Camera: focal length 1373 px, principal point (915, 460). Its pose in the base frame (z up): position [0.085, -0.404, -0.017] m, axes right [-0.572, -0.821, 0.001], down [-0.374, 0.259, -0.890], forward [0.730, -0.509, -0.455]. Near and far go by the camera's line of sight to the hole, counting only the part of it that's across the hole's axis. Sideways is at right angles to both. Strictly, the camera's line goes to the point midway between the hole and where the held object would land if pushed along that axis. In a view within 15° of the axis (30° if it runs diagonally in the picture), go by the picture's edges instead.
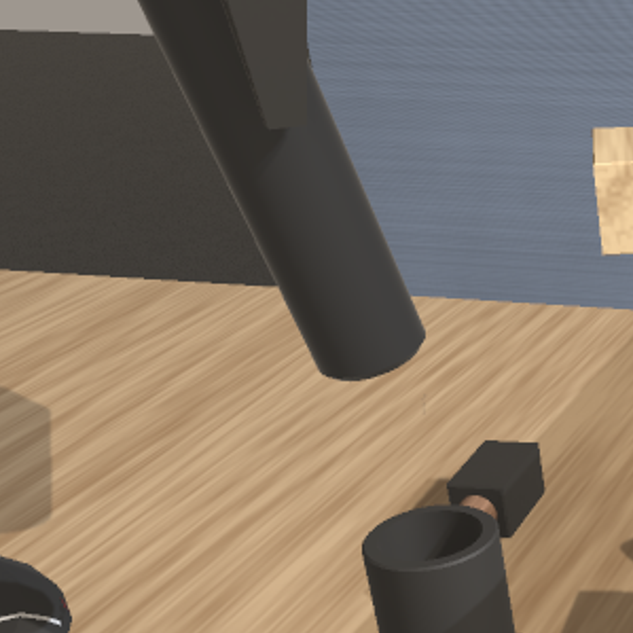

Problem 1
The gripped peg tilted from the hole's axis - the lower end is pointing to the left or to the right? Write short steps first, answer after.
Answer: Lower end at (376, 357)
50 mm back along its center line: (222, 24)
If it were straight, that would be at (308, 7)
The difference has a component of 88.3 px to the left
At about 8.34 px/mm, that's 88.3 / 8.34 = 10.6 mm
Its rear end leans asin(10.6 / 50) = 12° that way, so its lower end points to the right
Answer: Right

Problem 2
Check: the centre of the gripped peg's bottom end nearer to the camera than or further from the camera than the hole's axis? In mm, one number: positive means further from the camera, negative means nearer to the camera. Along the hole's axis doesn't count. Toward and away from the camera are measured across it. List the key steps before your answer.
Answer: Lower end at (376, 357), hole at (430, 535)
Gap along the axis ≈ 33.7 mm
Pushed straight in, it lands at (413, 553)
Its miss has a component of 14.7 px nearer to the camera
Scale that way ≈ 2.96 px/mm
Offset = 14.7 / 2.96 = 5.0 mm
Answer: -5.0

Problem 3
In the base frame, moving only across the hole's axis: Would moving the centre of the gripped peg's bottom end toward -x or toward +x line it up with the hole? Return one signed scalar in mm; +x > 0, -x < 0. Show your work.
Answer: Move to the right ≈ 3.0 mm, along [-0.21, -0.98, 0.00]
Move further from the camera ≈ 5.0 mm, along [0.98, -0.21, 0.00]
x: 3.0 × -0.21 + 5.0 × 0.98 = 4.3 mm
Answer: +4.3

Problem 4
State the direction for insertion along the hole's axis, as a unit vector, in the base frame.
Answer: [0.00, 0.00, -1.00]

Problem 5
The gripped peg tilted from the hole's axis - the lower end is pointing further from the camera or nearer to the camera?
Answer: Further

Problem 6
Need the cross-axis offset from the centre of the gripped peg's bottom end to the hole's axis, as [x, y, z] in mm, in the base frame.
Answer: [4.2, -4.0, 0.0]

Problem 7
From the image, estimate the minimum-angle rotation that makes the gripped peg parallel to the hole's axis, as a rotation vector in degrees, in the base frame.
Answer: [12, 0, 0]
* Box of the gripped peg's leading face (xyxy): [332, 335, 419, 381]
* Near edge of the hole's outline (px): (435, 559)
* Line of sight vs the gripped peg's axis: 67 degrees
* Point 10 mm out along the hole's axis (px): (420, 481)
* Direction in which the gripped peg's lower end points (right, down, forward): [0.18, 0.82, 0.55]
